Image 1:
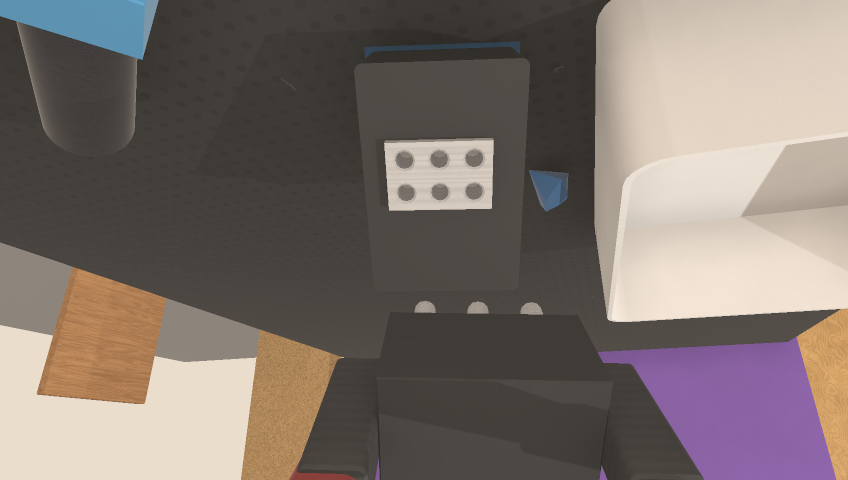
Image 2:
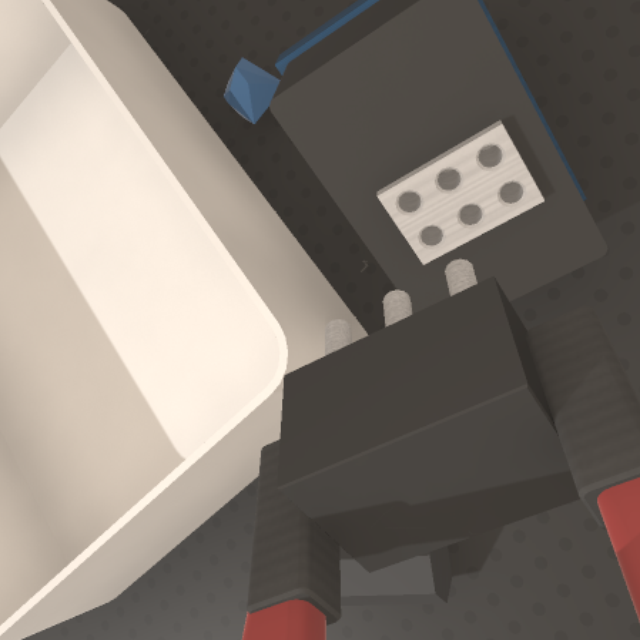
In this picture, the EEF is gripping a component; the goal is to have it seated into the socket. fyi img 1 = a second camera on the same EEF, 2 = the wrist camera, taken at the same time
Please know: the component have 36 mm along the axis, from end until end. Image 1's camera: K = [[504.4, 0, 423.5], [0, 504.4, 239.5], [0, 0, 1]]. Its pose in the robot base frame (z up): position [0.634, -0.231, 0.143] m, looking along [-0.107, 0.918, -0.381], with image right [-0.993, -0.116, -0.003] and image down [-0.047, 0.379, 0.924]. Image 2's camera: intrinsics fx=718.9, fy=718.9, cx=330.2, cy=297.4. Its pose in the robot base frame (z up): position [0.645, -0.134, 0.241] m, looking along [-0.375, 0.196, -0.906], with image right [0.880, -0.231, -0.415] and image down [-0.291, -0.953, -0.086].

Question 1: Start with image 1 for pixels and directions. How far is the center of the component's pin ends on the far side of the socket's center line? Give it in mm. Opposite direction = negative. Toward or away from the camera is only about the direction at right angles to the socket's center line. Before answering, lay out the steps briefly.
Image 1: leading end at (476, 334), socket at (439, 176)
Image 2: leading end at (413, 323), socket at (460, 198)
Let g be the gap along the axis, d the offset away from image 1's camera, and s the offset to the right in image 1
s ≈ 8.6 mm
In image 1 it looks 36.1 mm out along the axis: 0.32 g + 0.94 d - 0.07 s = 36.1
In image 2 it looks 19.5 mm out along the axis: 0.42 g - 0.86 d + 0.29 s = 19.5
Solving: g = 71.0 mm, d = 14.9 mm
Final answer: 14.9
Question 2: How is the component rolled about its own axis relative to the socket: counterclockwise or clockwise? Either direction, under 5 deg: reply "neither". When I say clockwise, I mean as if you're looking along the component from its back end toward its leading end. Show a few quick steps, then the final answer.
Across its leading end, its midline runs from (418, 333) to (536, 335)
Matched to the socket, that would run from (418, 334) to (536, 333)
So it's rolled about 2° clockwise
Final answer: neither
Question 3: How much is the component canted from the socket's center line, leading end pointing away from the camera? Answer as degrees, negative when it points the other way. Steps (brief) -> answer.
Leading end at (476, 334)
30 mm back along its center line: (487, 419)
If it were straight, that would be at (486, 436)
The difference has a component of 15.3 px closer to the camera
At about 4.15 px/mm, that's 15.3 / 4.15 = 3.7 mm
Its back end leans asin(3.7 / 30) = 7° that way, so its leading end points farther from the camera
Final answer: 7
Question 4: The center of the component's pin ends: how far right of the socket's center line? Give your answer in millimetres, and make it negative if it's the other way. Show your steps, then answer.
Leading end at (476, 334), socket at (439, 176)
Gap along the axis ≈ 70.8 mm
Pushed straight in, it lands at (465, 214)
Its miss has a component of 24.3 px right
Scale that way ≈ 2.85 px/mm
Offset = 24.3 / 2.85 = 8.5 mm
Final answer: 8.5
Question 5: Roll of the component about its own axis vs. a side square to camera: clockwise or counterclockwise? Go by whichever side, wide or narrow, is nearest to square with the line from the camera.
Clockwise
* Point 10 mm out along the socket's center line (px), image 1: (439, 186)
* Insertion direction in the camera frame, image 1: [0.04, -0.44, 0.90]
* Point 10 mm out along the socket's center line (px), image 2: (464, 214)
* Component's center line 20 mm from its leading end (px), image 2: (425, 405)
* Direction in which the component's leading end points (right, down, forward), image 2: [-0.01, -0.61, 0.79]
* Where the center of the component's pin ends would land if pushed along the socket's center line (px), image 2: (403, 172)
